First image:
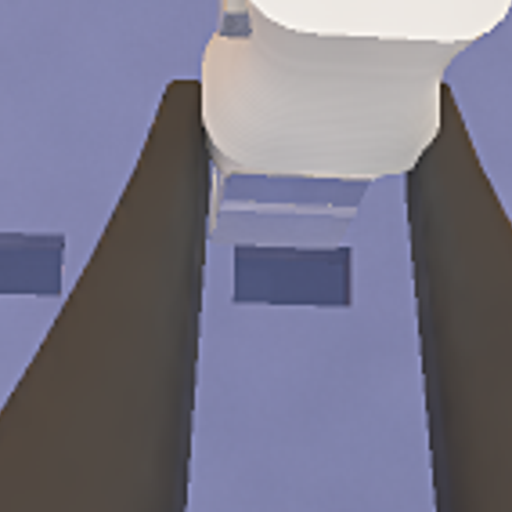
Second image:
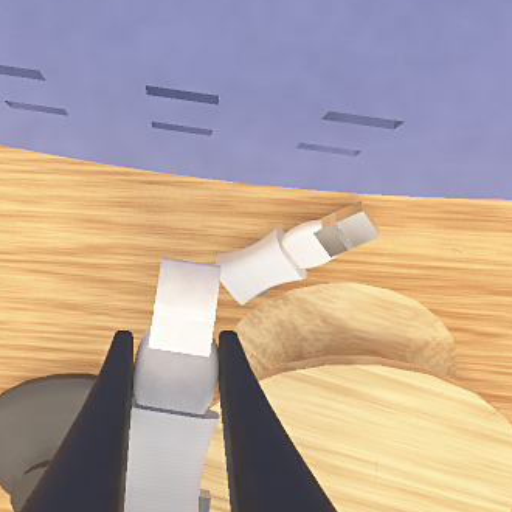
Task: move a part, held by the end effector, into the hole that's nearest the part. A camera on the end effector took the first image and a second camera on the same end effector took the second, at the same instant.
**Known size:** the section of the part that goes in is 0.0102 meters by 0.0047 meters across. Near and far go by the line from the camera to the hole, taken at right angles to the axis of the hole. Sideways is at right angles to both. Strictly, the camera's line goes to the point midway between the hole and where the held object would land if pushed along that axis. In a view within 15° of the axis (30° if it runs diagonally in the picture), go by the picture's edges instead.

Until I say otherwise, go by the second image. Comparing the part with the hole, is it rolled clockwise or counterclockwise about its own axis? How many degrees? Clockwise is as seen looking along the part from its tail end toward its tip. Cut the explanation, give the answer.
0°
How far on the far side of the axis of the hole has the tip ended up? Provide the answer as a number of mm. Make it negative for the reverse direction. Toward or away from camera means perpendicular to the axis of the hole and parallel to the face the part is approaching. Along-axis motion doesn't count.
-3.5
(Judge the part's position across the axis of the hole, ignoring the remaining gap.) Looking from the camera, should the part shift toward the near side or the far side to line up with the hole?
Far side
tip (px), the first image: (272, 218)
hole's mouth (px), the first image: (292, 274)
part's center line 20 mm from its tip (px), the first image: (311, 117)
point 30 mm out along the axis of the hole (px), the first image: (347, 146)
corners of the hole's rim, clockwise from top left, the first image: (234, 242), (350, 247), (352, 307), (233, 302)
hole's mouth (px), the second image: (181, 128)
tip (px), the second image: (191, 261)
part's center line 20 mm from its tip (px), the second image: (174, 381)
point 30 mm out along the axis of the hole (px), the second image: (157, 295)
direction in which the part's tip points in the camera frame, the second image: [0.15, -0.98, 0.14]
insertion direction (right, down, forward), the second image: [0.14, -0.98, 0.14]
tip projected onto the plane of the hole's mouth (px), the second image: (210, 128)
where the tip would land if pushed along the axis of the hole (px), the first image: (238, 311)
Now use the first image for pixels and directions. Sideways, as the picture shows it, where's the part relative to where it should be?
Too far left
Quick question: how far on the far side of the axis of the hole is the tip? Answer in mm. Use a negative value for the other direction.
-5.1
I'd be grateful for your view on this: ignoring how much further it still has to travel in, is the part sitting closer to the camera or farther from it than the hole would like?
closer
